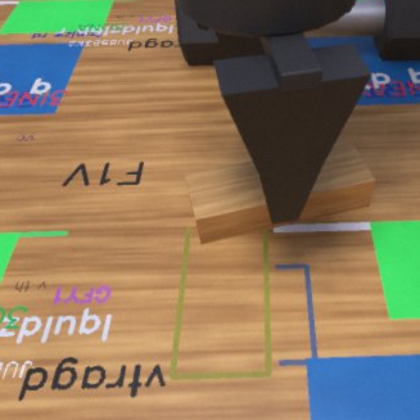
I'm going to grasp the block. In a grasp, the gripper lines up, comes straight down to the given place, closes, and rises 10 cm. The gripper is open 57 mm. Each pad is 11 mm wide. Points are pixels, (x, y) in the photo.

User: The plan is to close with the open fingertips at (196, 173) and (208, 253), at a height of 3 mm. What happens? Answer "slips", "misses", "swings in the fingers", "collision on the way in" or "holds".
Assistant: holds
